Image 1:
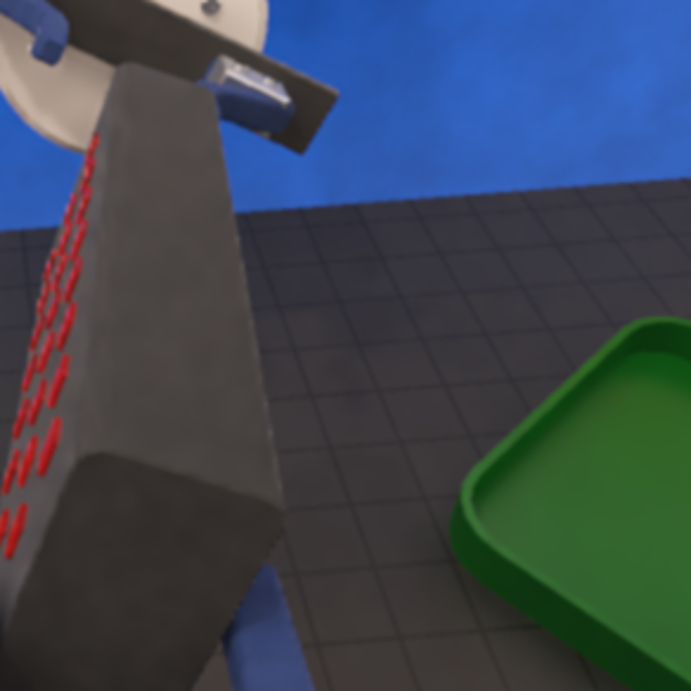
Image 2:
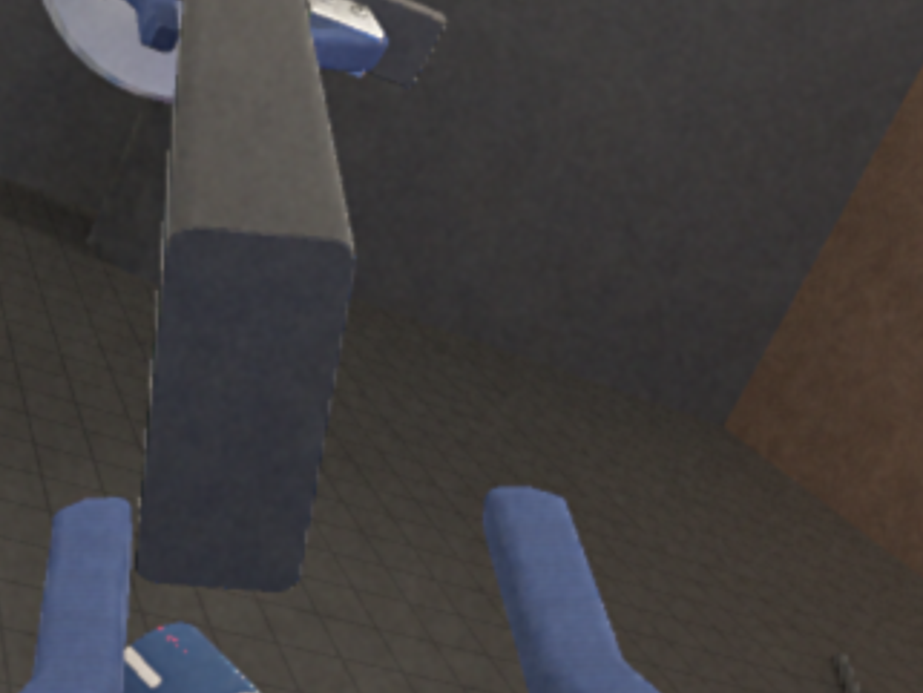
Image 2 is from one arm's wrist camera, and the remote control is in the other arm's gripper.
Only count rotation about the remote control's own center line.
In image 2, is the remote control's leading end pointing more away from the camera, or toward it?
Toward
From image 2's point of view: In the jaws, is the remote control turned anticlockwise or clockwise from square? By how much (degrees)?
18° anticlockwise
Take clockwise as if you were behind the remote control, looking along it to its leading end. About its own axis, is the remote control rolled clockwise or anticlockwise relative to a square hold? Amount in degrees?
18° clockwise
